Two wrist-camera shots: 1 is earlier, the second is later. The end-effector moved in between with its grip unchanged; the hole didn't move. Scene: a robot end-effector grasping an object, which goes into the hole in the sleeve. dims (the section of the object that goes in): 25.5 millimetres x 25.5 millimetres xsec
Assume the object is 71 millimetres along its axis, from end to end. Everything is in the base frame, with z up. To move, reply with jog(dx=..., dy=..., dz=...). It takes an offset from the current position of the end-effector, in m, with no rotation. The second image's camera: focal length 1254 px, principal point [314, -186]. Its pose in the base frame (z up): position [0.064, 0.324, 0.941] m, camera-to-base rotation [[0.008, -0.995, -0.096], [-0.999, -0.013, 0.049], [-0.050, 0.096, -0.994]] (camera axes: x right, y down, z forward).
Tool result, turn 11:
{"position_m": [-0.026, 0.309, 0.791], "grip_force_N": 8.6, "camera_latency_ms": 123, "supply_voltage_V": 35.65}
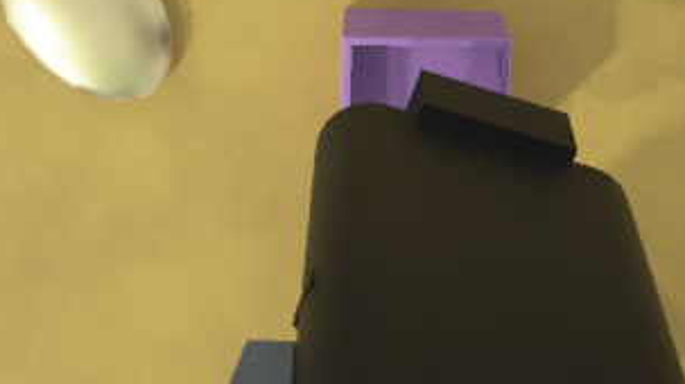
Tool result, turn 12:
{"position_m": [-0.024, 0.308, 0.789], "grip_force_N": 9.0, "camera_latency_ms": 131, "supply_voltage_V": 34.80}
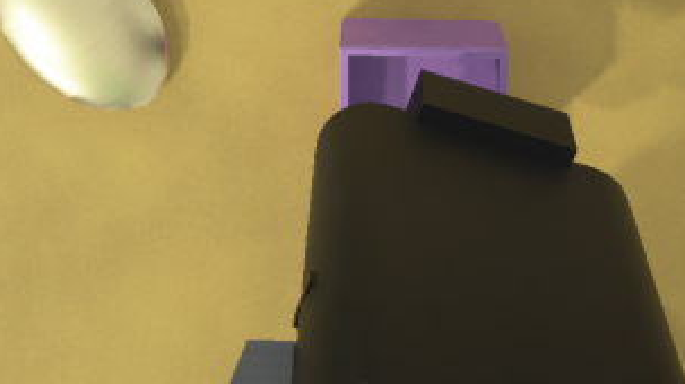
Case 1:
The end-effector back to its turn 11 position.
jog(dx=-0.002, dy=0.001, dz=0.002)
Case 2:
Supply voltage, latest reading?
34.80 V
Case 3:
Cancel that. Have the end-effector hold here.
jog(dx=0.000, dy=0.000, dz=0.000)
